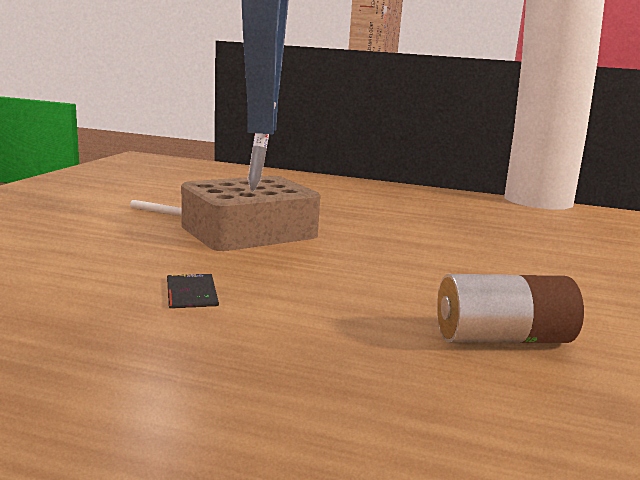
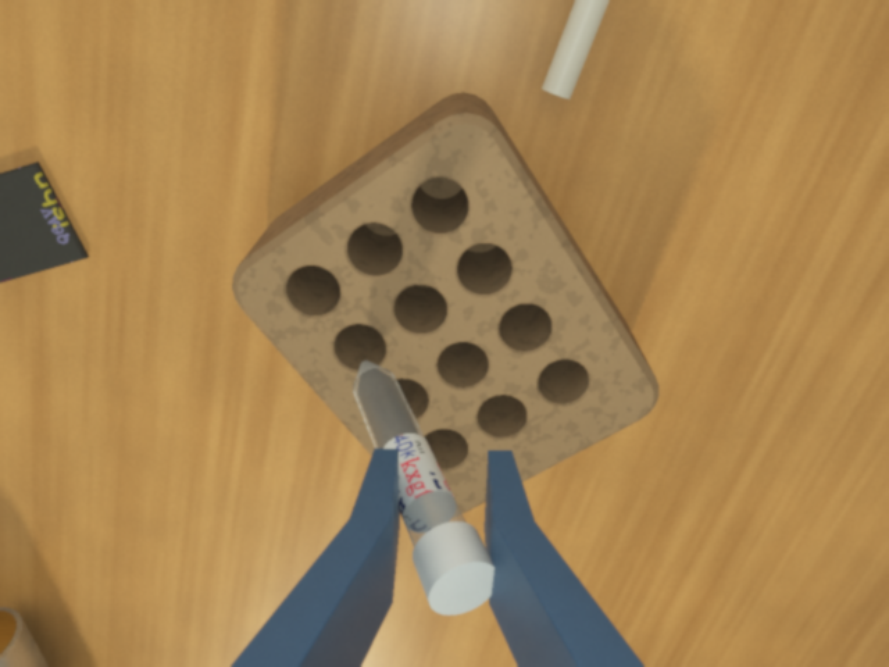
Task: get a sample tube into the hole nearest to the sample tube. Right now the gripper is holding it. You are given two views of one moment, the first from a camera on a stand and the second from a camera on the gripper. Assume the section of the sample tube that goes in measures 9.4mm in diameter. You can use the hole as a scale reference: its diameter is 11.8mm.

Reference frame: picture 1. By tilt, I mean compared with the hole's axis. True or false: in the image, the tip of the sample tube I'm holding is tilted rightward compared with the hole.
False
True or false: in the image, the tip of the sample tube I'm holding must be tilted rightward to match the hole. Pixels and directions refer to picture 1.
True
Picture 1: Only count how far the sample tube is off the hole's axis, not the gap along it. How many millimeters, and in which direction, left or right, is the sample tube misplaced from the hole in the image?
3 mm, right
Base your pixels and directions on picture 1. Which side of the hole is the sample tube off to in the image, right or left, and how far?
Right, 3 mm
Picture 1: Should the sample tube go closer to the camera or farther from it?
Closer
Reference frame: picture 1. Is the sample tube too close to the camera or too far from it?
Too far
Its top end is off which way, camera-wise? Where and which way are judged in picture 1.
Away from the camera.
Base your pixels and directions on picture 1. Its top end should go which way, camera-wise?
Toward the camera.
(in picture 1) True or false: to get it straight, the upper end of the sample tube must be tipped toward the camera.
True
